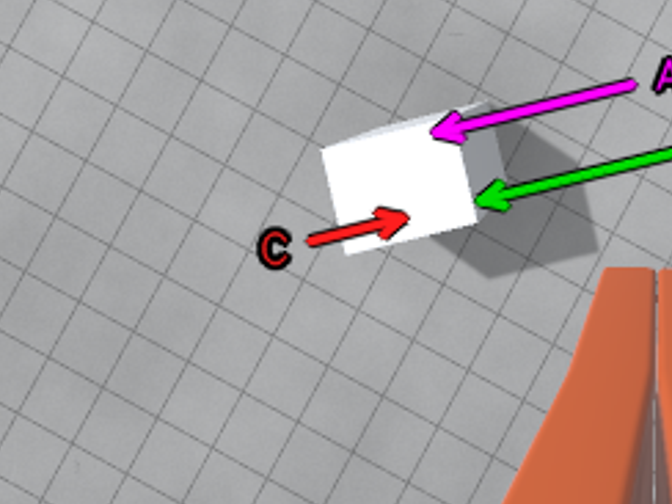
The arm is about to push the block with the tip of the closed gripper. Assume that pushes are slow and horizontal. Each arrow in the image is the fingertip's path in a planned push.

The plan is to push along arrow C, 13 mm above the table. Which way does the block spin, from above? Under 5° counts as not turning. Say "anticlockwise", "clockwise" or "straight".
anticlockwise

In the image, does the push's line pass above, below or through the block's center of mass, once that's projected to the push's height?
Below it

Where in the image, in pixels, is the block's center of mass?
[423, 170]
